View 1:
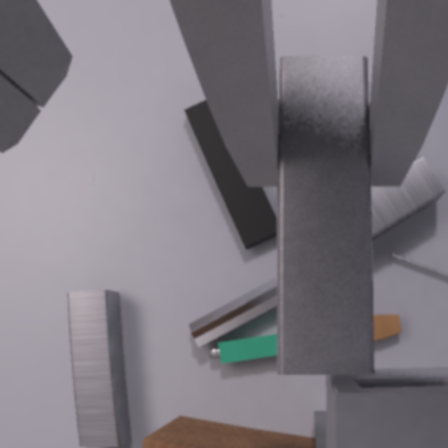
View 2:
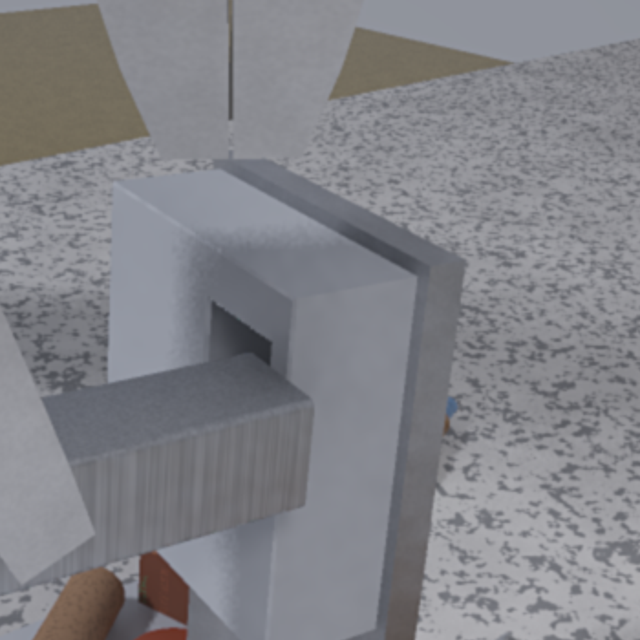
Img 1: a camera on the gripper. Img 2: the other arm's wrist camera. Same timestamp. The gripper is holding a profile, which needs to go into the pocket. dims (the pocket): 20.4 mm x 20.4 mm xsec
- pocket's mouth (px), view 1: (406, 382)
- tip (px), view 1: (325, 371)
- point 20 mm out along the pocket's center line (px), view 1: (405, 291)
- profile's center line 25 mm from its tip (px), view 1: (324, 258)
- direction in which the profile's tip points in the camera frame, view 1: [0.01, 0.99, -0.15]
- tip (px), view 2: (275, 428)
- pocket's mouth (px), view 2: (234, 375)
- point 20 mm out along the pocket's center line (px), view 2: (132, 396)
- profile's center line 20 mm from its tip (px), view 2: (169, 455)
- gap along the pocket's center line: 2.5 mm
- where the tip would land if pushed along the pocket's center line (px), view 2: (288, 425)
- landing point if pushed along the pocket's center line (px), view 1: (326, 383)
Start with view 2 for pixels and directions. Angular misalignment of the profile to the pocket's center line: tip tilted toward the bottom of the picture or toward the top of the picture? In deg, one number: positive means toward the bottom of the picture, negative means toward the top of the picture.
-1
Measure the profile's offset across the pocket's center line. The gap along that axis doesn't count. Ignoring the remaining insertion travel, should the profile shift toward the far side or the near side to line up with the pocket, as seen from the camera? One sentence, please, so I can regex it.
It should shift toward the far side.
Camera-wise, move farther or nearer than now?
Farther
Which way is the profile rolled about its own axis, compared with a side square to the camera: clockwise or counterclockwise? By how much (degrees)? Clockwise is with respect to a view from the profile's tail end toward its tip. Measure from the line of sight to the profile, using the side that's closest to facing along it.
35° clockwise
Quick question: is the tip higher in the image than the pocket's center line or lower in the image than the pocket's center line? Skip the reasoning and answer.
lower
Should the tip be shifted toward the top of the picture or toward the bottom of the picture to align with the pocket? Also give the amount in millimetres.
10.4 mm up
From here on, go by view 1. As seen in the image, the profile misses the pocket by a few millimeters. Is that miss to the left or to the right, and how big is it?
To the left, 17.7 mm
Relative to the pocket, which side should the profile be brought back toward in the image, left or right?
Right
